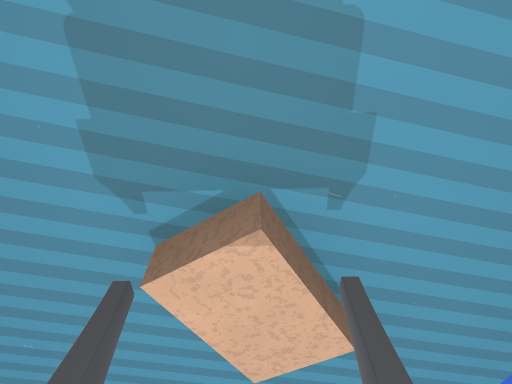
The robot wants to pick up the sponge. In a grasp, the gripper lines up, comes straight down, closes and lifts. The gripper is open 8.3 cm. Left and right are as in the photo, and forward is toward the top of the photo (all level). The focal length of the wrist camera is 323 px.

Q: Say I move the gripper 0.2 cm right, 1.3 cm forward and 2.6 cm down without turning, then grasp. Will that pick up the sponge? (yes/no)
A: no

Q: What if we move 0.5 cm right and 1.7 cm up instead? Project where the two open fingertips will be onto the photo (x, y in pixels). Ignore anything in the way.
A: (129, 325) and (363, 321)

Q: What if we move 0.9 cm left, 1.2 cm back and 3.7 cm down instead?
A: (141, 246) and (302, 242)
